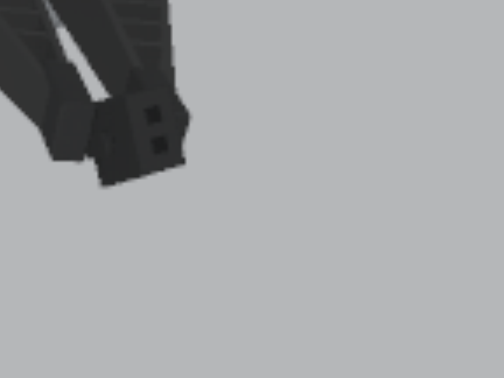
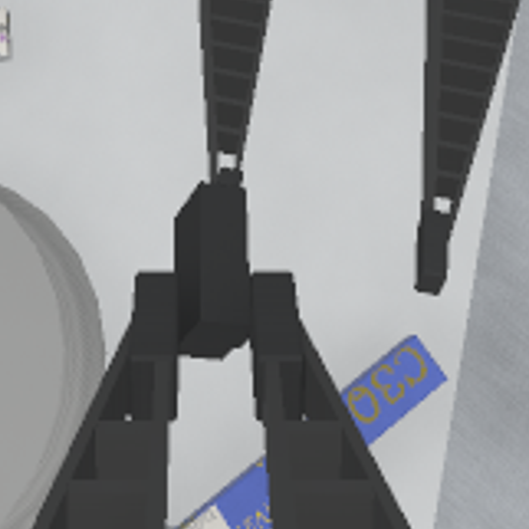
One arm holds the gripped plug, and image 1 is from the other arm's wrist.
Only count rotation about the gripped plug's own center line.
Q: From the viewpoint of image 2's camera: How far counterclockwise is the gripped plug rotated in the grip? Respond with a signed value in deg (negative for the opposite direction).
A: -18.0
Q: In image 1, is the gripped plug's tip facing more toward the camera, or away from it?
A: Toward
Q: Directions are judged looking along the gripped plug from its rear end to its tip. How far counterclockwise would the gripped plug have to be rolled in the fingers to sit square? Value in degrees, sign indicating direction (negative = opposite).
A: 18.0
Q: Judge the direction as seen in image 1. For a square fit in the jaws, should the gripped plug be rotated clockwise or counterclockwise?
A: Clockwise
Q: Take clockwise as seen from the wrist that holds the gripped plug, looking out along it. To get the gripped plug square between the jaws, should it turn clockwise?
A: No
